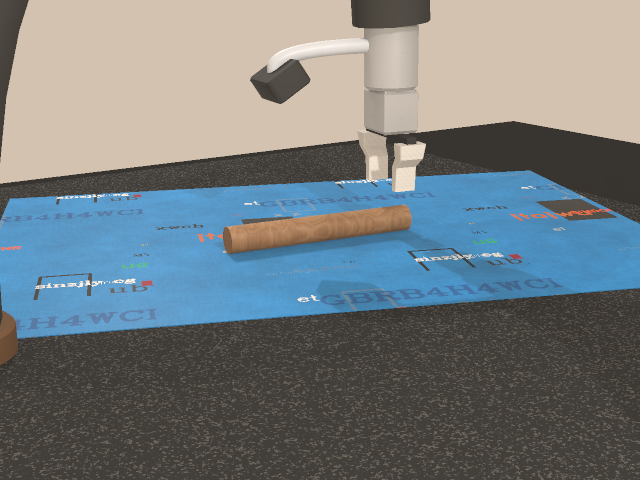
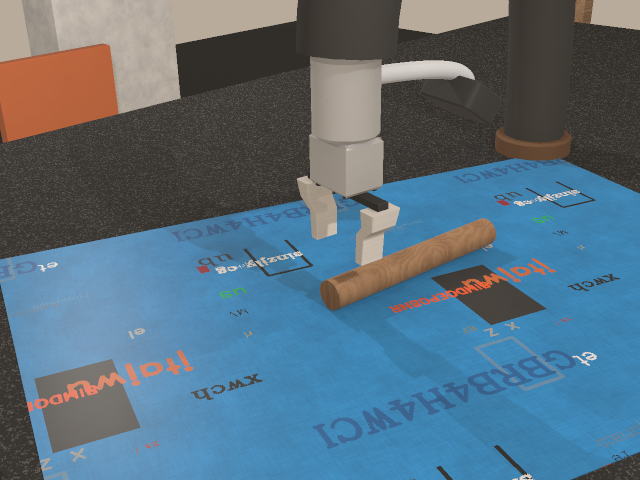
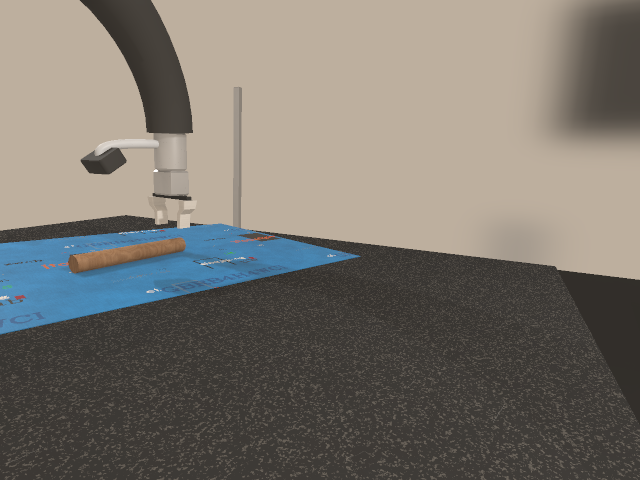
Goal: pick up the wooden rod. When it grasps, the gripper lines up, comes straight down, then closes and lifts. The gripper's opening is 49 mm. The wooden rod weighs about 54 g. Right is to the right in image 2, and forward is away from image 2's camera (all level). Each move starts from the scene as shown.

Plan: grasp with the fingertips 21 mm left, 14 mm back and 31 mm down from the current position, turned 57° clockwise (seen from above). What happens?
A finger hits the wooden rod on the way in.

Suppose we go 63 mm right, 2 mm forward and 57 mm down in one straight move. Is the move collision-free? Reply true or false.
false

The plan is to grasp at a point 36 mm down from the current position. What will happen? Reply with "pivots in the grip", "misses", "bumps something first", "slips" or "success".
success

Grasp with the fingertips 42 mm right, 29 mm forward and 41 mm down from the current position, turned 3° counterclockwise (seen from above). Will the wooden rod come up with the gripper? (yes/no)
yes

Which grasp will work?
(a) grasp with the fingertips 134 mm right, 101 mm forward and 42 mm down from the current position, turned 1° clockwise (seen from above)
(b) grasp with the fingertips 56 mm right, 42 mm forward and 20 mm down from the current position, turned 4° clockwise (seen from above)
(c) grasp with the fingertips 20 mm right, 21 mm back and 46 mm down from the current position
(a)

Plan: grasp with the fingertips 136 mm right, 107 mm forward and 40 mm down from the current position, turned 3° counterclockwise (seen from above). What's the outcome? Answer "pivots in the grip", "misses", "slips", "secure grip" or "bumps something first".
secure grip

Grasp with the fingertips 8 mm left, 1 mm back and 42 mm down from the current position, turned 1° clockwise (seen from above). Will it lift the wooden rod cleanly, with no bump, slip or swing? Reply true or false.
true

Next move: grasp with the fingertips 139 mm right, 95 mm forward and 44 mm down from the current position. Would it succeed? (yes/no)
yes

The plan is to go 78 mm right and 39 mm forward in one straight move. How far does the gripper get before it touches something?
All the way

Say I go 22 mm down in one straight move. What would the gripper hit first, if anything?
Nothing

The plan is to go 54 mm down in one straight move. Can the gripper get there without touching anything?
No
